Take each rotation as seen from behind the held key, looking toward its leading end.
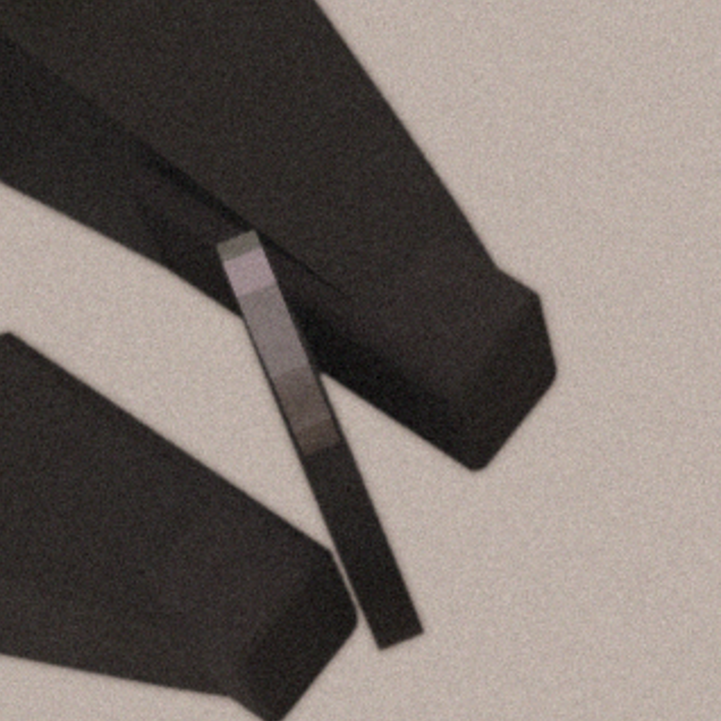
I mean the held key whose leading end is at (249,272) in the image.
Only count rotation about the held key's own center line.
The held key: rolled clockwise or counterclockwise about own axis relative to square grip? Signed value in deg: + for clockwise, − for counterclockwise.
-31
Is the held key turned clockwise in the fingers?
No
